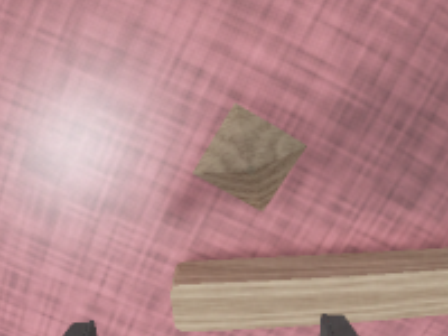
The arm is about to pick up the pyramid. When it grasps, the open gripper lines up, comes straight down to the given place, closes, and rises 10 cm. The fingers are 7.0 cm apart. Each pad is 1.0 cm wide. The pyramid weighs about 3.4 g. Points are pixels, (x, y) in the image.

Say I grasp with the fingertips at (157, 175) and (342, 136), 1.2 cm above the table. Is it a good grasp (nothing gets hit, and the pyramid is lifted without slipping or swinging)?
No
